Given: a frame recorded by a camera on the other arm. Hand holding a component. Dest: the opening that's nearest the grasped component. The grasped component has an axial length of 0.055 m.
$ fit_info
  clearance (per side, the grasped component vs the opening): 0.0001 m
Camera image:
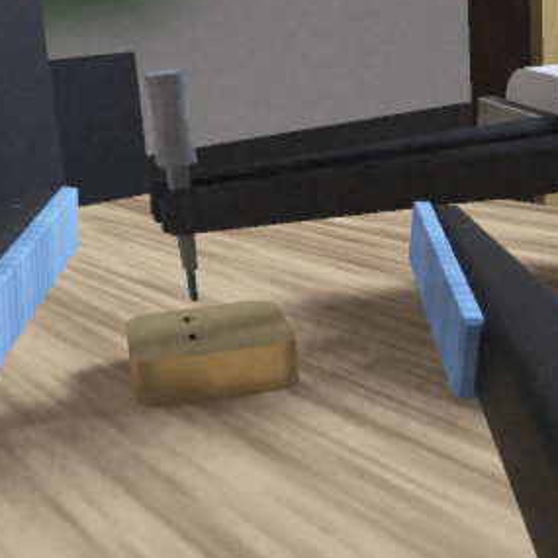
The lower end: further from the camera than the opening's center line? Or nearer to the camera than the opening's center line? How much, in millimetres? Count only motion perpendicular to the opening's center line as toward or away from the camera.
1.3 mm nearer
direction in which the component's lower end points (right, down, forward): [0.10, 0.95, 0.29]
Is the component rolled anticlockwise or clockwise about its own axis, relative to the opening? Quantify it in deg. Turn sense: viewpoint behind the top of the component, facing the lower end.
Unclear from this view: somewhere between 13.0° clockwise and 42.0° anticlockwise. I'd look again from closer, or from another side.
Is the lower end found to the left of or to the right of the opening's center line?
right
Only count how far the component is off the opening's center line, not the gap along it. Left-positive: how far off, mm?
-1.2 mm
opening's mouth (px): x=192, y=337
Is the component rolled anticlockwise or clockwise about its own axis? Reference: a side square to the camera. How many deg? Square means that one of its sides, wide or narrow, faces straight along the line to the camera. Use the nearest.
Unclear from this view: somewhere between 12.0° clockwise and 43.0° anticlockwise. I'd look again from closer, or from another side.
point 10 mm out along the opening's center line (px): x=188, y=298
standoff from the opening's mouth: 10.2 mm
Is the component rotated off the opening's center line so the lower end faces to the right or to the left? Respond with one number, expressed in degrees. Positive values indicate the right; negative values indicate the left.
1.2
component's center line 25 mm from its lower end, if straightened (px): x=183, y=199
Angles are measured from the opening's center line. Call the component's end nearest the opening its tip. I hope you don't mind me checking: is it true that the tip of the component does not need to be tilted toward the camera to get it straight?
No
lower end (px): x=193, y=298
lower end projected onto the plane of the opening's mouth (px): x=198, y=338
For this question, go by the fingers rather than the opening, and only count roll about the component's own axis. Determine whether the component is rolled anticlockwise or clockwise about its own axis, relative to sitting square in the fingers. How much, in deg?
Hard to tell from this view: somewhere between 38.0° clockwise and 17.0° anticlockwise. I'd look again from closer, or from another side.
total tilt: 2.8°
